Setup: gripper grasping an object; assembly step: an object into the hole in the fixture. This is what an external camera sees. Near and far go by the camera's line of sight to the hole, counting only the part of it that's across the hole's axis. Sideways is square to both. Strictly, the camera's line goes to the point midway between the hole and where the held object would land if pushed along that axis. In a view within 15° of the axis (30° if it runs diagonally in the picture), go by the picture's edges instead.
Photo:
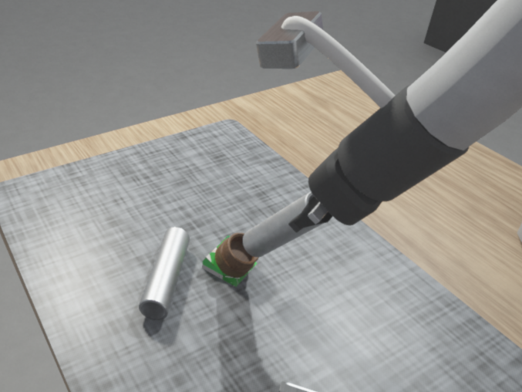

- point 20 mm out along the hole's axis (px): (252, 239)
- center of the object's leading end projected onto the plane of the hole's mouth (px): (248, 249)
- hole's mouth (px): (244, 248)
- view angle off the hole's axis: 41°
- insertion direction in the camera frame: [-0.36, 0.59, 0.72]
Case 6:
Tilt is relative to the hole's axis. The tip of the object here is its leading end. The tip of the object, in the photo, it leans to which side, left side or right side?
left
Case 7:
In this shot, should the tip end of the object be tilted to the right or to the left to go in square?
It should be tilted to the right.
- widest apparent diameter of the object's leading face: 29 px
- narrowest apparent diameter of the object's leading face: 22 px
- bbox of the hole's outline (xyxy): [231, 235, 256, 261]
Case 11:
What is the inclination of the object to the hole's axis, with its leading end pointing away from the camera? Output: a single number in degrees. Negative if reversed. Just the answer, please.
5
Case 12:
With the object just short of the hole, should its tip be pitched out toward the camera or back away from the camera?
Out toward the camera
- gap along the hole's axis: 0.0149 m
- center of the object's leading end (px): (255, 243)
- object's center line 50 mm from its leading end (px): (282, 227)
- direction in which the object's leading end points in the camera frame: [-0.41, 0.44, 0.80]
